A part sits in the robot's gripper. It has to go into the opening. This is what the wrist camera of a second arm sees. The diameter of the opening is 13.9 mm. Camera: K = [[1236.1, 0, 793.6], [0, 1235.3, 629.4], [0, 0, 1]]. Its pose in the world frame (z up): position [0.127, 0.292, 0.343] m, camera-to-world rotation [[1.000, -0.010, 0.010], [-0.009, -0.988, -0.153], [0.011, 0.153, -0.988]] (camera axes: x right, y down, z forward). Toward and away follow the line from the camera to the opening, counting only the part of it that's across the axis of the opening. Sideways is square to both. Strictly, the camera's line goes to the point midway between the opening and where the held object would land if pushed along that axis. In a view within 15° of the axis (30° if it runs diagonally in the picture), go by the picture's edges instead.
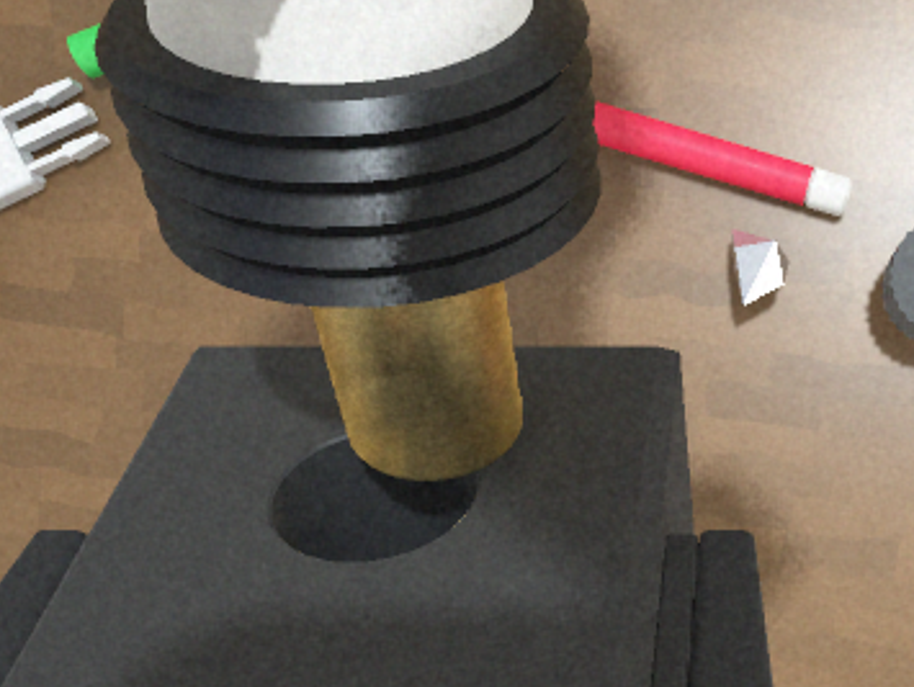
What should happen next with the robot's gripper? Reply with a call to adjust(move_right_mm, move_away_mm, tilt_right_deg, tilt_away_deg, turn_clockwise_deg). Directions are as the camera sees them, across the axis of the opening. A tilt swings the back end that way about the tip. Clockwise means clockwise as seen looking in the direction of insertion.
adjust(-5.3, -4.1, -2, 2, 0)

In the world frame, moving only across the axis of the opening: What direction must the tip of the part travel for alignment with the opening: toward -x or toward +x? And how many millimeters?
3.5 mm -x

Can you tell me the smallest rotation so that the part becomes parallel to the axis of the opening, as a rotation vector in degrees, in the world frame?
[-1, -2, 2]
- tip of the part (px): [437, 427]
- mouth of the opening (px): [375, 490]
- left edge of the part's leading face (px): [354, 443]
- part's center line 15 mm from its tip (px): [396, 237]
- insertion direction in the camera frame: [0.00, 0.68, 0.73]
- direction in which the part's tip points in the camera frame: [-0.05, 0.66, 0.75]
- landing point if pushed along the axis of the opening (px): [440, 438]
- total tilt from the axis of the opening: 3°
